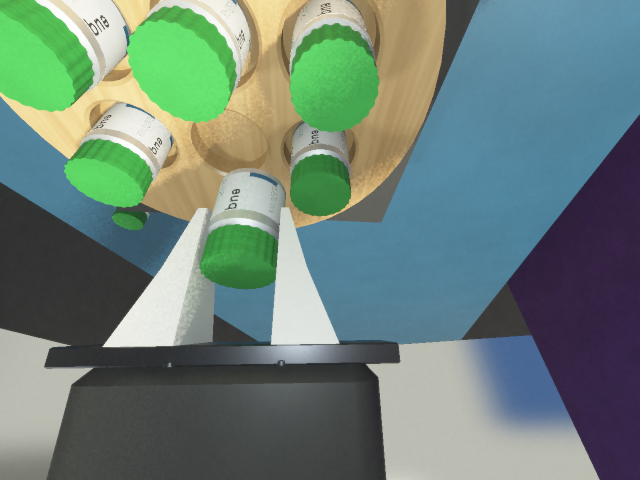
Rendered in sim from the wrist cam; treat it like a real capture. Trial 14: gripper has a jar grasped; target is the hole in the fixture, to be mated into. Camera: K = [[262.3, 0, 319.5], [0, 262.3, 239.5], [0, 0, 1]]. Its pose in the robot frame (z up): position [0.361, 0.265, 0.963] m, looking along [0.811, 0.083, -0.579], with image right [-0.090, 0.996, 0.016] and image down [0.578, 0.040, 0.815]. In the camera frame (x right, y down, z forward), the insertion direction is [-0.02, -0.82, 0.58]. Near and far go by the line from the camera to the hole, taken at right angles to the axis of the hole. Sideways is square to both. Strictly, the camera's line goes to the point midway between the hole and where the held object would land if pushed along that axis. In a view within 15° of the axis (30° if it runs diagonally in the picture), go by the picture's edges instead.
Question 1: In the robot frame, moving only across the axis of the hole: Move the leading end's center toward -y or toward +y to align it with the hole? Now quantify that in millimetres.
15.0 mm -y
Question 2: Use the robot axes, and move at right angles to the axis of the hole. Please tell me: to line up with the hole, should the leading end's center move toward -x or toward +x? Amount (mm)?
3.2 mm -x
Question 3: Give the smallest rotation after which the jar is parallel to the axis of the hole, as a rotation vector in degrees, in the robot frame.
[0, 0, 0]
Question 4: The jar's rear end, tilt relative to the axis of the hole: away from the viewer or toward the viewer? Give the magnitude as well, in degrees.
0.0°
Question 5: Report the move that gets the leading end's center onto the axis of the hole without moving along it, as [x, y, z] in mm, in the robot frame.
[-3.2, -15.0, 0.0]
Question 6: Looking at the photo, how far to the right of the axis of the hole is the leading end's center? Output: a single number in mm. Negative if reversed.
15.2
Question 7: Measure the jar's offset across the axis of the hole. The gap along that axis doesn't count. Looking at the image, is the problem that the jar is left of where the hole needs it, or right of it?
It's right of it.
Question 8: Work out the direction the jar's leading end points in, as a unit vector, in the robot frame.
[0.00, 0.00, -1.00]
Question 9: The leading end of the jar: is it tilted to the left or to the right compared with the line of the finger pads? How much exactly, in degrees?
0.0°
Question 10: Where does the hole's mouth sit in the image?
(229, 147)
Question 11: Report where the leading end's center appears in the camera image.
(254, 190)
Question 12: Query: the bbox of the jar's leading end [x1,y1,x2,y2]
[226, 168, 281, 208]
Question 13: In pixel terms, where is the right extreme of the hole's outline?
(266, 159)
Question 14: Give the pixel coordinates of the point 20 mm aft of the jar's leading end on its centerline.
(248, 224)
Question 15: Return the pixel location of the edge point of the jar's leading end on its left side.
(226, 182)
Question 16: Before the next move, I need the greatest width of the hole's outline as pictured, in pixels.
82
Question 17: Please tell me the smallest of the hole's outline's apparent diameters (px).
59
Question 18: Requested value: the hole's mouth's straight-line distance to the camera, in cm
14.5 cm
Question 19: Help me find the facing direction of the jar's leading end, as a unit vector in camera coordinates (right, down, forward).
[-0.02, -0.82, 0.58]
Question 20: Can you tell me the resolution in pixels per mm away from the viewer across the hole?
1.6
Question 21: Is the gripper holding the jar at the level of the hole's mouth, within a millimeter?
No
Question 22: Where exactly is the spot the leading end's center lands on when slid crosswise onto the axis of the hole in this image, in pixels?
(219, 183)
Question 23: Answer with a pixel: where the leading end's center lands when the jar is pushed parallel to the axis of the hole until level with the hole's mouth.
(261, 154)
